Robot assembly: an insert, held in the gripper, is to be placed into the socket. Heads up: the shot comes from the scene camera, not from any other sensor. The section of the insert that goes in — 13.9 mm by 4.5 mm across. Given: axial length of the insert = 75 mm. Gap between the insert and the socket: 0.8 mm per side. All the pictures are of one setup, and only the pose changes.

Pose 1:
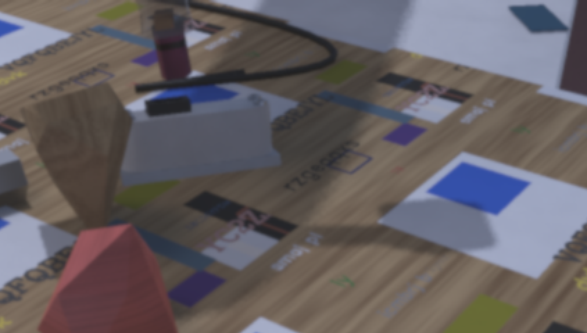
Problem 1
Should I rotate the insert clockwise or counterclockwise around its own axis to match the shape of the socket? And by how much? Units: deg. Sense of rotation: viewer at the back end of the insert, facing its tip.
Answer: counterclockwise, 14°
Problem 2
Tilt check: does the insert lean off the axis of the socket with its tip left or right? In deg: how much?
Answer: right, 6°
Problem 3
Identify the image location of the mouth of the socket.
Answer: (167, 99)
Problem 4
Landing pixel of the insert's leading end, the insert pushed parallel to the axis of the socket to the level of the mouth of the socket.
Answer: (178, 97)
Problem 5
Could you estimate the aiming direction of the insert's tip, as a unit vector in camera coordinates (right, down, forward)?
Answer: [0.16, 0.81, 0.56]

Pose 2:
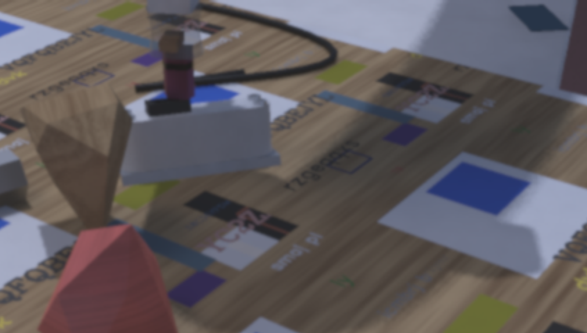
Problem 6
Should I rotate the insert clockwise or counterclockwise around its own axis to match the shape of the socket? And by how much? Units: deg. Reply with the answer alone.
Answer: counterclockwise, 25°
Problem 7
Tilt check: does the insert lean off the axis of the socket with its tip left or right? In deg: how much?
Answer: left, 1°
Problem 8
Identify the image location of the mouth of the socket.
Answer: (167, 99)
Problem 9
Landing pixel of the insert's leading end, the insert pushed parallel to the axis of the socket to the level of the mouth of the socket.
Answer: (179, 99)
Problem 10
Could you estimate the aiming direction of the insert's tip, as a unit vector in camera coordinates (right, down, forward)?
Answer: [0.02, 0.80, 0.59]

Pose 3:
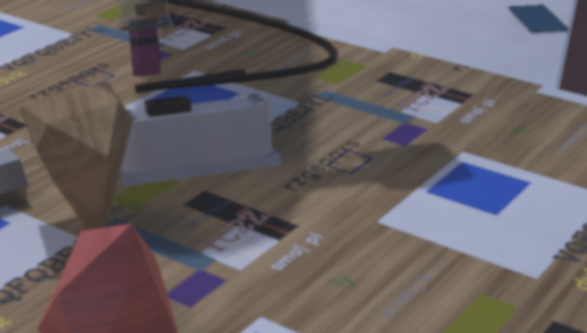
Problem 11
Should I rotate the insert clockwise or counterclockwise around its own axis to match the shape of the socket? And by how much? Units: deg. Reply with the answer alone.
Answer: clockwise, 17°
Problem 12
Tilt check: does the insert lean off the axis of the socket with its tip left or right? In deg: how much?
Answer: left, 1°
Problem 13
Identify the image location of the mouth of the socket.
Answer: (167, 99)
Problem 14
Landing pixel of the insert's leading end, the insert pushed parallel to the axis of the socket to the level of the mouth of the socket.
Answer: (151, 99)
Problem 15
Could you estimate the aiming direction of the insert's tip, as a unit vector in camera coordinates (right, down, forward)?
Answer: [0.04, 0.90, 0.44]
